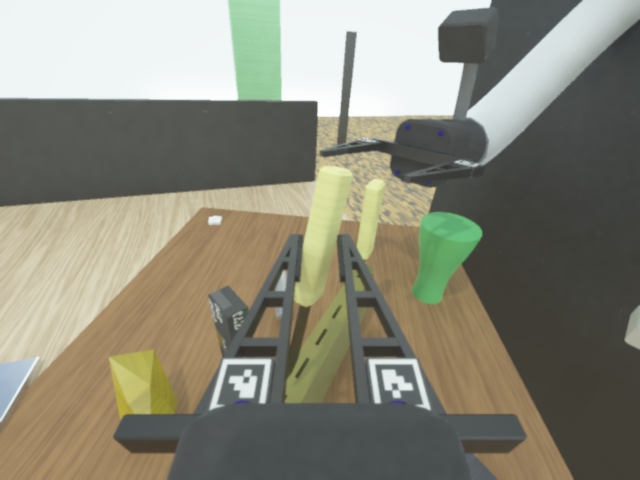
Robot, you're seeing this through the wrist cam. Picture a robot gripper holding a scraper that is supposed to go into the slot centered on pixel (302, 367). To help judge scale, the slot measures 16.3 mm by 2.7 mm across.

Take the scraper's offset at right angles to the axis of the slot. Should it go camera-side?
No.

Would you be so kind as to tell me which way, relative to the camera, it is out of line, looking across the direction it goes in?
Toward the camera

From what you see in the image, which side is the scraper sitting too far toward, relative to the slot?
The left

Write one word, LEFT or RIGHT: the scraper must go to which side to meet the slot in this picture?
RIGHT

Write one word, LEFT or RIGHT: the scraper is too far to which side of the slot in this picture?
LEFT

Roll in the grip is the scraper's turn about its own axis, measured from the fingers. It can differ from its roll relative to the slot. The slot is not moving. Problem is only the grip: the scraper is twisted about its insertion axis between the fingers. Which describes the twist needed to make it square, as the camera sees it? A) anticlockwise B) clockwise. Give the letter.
A

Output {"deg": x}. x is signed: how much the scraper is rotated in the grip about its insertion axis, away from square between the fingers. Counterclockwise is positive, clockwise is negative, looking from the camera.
{"deg": -25}

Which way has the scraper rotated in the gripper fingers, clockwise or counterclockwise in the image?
Clockwise

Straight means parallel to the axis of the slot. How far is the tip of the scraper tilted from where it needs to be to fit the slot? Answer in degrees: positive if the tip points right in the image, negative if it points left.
-10°

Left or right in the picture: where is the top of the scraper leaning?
Right

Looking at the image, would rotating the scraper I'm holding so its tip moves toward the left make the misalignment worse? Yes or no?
Yes

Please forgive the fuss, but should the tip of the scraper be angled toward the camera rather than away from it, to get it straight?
No

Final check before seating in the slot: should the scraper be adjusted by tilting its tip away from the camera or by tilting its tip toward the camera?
It should be adjusted by tilting its tip 13° away from the camera.

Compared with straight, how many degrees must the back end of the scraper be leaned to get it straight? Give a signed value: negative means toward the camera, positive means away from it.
-13°
